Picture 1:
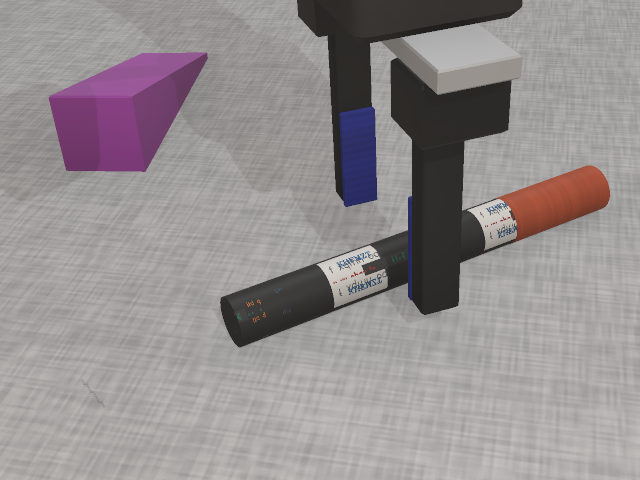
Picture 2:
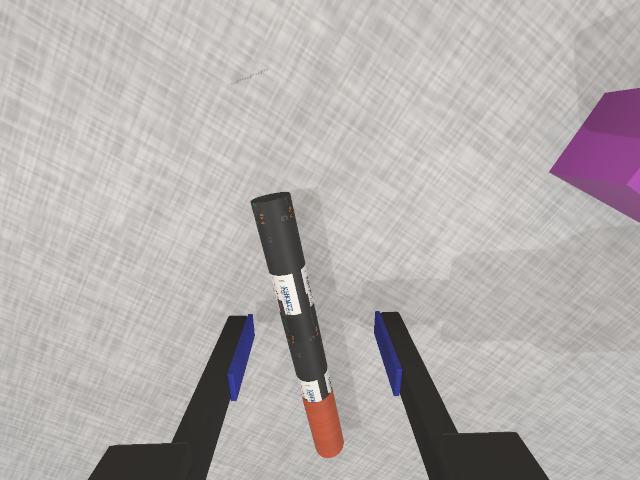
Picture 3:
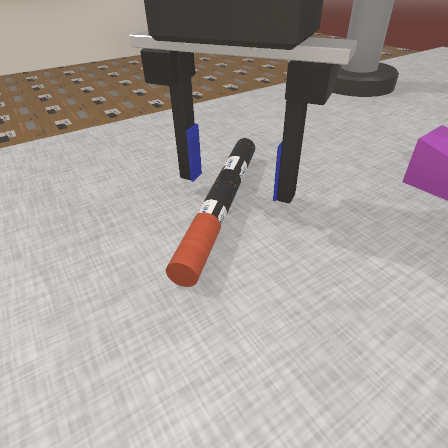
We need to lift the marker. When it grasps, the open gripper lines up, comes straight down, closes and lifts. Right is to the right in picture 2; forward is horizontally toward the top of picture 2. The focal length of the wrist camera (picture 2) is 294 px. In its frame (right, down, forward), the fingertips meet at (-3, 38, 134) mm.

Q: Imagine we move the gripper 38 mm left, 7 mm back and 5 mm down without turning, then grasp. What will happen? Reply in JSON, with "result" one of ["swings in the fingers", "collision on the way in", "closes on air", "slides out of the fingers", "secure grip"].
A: {"result": "collision on the way in"}
